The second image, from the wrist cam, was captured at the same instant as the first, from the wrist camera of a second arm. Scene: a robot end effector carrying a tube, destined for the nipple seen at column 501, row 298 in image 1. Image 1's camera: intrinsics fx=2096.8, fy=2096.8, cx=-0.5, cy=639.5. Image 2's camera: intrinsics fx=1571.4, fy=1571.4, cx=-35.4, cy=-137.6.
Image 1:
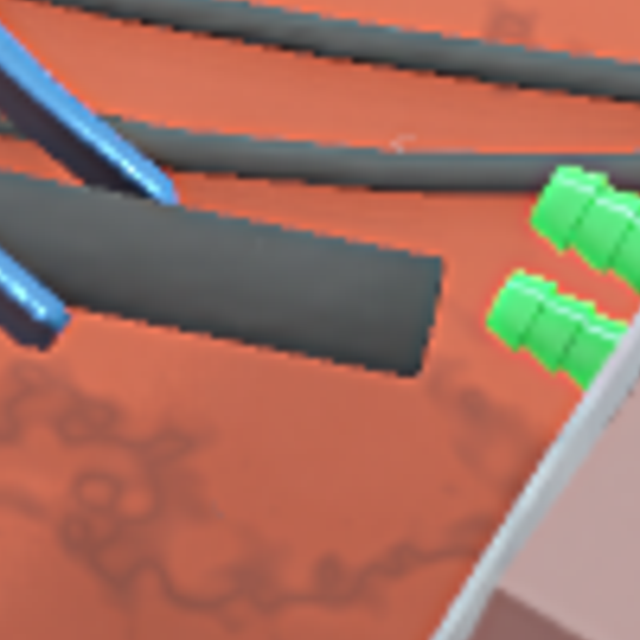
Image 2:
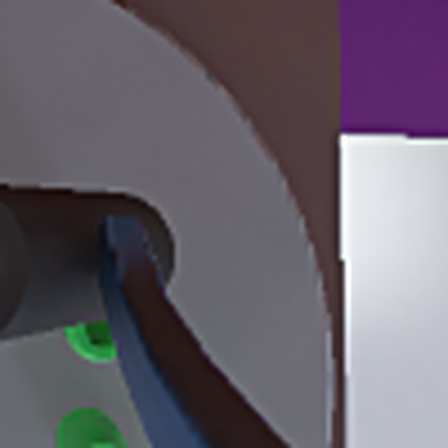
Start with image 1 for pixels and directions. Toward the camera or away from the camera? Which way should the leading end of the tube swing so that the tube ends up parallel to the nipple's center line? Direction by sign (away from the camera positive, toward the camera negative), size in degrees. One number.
-13
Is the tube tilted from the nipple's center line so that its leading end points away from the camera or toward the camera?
Away
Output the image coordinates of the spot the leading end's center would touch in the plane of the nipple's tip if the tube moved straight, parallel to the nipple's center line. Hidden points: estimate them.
(481, 348)
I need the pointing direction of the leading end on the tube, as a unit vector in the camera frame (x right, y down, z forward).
[0.97, 0.22, -0.09]
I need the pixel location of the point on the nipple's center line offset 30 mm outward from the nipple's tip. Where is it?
(236, 149)
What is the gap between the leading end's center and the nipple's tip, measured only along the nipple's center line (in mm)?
5.8 mm
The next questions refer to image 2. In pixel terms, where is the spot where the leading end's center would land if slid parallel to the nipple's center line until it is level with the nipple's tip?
(111, 248)
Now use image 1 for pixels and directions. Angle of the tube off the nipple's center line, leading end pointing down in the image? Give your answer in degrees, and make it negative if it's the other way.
-18
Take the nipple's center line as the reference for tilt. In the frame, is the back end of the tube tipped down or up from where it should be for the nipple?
down
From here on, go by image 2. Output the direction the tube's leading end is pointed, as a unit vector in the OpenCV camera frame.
[0.35, 0.21, 0.91]
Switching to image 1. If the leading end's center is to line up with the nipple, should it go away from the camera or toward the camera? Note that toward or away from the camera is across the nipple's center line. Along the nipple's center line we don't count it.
Toward
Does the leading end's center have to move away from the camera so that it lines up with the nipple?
No
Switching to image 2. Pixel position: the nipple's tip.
(103, 329)
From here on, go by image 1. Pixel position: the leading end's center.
(430, 319)
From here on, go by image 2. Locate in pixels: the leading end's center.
(117, 253)
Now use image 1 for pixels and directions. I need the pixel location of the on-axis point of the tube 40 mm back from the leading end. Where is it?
(38, 239)
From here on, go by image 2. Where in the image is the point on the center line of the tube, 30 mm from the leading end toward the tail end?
(24, 259)
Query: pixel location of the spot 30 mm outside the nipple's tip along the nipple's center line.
(140, 374)
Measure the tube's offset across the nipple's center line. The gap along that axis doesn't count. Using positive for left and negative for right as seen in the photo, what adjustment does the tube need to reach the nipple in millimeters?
+0.9 mm
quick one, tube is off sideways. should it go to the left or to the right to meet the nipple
to the left
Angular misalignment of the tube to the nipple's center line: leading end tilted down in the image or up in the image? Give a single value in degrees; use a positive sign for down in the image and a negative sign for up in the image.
3
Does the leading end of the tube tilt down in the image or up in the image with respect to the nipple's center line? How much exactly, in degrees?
Down, 3 degrees
